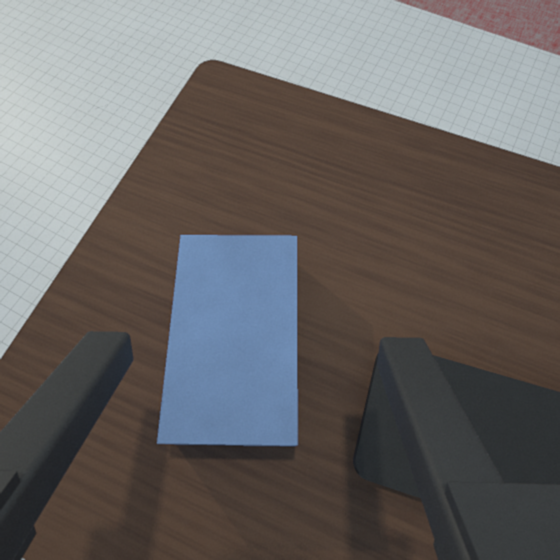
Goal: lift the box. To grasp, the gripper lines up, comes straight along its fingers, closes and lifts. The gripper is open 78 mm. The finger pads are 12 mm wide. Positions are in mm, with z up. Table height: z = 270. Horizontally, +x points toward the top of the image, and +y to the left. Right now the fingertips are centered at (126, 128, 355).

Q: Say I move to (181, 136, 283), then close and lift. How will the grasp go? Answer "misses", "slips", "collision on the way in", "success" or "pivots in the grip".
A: success

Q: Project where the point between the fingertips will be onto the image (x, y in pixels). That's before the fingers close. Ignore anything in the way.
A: (251, 274)

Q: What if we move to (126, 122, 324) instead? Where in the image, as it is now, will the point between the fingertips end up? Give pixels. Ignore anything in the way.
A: (277, 367)

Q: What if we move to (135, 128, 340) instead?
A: (258, 331)

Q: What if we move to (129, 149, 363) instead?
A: (186, 332)

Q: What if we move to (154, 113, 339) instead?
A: (299, 283)
